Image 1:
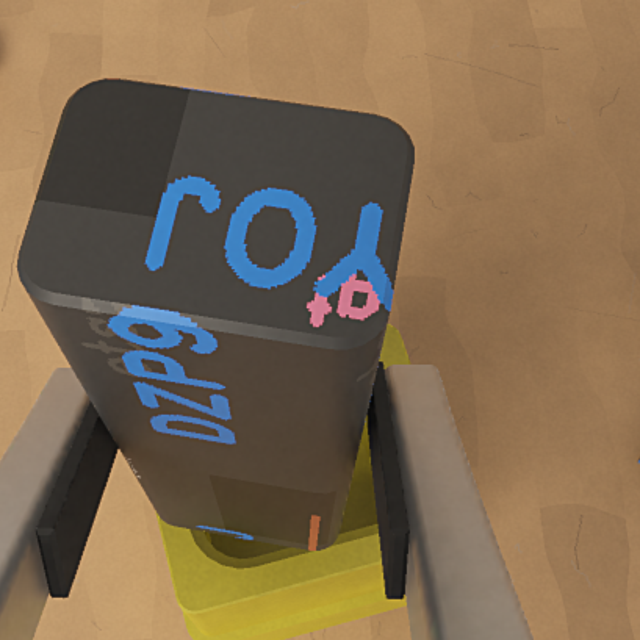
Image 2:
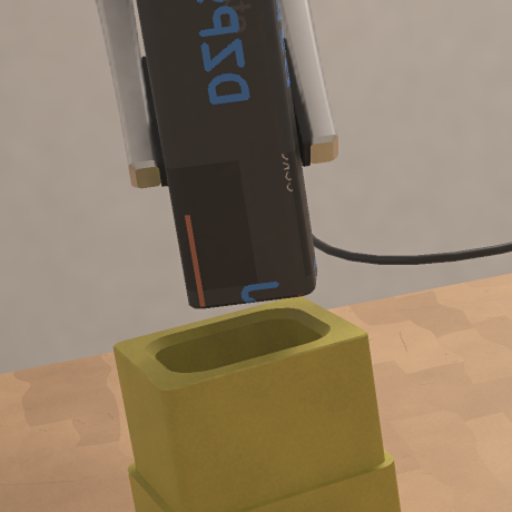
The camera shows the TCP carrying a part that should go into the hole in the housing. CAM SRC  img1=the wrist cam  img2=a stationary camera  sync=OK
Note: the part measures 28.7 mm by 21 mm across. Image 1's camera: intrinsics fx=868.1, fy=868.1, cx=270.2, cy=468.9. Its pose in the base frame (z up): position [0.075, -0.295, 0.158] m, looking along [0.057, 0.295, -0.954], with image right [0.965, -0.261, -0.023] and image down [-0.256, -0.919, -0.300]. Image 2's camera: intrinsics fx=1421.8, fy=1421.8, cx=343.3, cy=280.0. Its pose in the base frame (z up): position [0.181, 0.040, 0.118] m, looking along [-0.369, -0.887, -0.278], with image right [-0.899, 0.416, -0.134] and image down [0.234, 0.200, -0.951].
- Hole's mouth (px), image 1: [293, 460]
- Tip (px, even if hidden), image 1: [255, 474]
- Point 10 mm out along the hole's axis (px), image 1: [293, 440]
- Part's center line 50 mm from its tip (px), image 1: [235, 327]
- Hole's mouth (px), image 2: [237, 338]
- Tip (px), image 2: [254, 290]
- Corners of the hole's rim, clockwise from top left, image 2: [145, 343], [285, 306], [331, 333], [183, 374]
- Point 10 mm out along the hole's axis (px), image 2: [230, 296]
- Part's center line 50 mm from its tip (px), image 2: [220, 72]
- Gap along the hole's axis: 0.0090 m
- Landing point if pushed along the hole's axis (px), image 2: [260, 327]
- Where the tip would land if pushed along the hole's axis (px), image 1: [257, 490]
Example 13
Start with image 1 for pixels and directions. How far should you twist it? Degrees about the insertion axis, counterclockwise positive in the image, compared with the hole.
+25.8
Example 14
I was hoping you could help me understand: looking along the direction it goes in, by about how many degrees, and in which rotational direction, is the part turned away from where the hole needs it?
25.8° clockwise
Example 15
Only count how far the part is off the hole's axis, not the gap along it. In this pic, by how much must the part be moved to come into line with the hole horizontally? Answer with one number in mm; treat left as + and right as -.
-6.2 mm
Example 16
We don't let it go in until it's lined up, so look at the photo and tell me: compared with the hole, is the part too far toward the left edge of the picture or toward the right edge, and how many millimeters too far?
Toward the left edge, 6.2 mm
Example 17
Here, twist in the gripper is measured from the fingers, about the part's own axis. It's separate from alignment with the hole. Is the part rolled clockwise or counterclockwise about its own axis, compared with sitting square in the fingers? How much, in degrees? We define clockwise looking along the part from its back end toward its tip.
Clockwise, 10.0°
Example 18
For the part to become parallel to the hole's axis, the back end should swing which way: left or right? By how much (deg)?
0.0°
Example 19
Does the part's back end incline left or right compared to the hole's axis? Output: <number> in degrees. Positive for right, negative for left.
0.0
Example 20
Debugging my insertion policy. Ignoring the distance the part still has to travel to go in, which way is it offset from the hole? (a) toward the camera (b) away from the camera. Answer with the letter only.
a
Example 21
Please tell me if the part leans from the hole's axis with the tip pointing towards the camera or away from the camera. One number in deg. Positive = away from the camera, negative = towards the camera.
0.0
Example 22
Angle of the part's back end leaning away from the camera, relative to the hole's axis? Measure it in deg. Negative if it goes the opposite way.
0.0
